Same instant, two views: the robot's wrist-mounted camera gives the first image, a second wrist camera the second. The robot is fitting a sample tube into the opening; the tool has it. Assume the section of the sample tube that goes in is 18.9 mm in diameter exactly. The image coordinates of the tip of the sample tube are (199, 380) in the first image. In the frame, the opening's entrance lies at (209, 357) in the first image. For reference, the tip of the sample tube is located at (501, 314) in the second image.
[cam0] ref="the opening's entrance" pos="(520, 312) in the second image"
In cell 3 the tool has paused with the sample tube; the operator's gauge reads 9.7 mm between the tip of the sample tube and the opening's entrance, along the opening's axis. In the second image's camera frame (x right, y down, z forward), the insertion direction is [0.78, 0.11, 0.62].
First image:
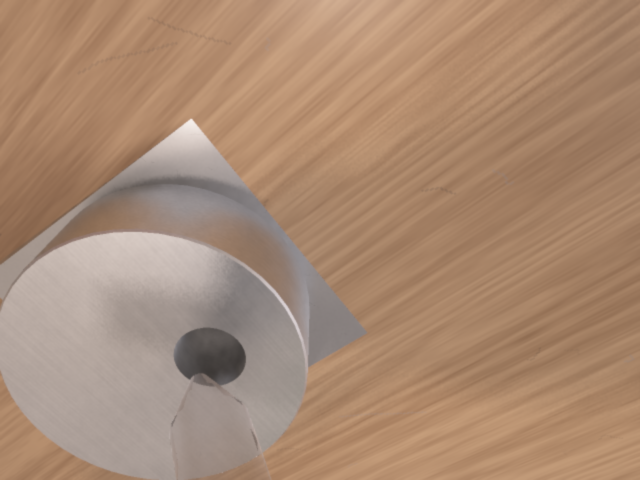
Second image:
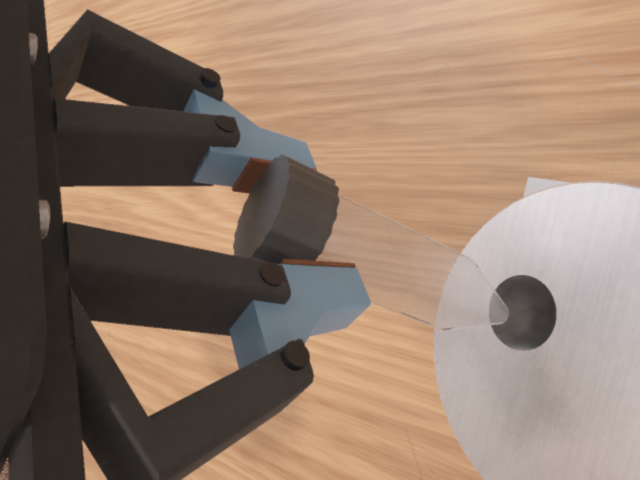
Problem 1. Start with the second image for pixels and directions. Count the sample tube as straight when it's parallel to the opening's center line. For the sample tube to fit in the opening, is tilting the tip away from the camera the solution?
Yes

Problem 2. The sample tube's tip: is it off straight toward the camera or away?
Toward, by 12°.
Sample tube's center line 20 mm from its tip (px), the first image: (212, 436)
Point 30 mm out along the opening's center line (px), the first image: (187, 439)
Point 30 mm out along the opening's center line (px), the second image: (448, 307)
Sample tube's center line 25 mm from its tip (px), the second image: (425, 281)
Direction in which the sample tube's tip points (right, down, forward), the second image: [0.84, 0.37, 0.40]
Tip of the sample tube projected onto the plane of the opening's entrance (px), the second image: (523, 316)
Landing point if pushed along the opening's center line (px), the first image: (205, 357)

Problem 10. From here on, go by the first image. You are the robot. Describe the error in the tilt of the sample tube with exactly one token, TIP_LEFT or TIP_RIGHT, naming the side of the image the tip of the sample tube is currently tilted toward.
TIP_LEFT

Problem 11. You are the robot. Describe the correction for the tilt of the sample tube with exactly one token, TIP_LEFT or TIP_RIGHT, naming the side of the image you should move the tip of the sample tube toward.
TIP_RIGHT
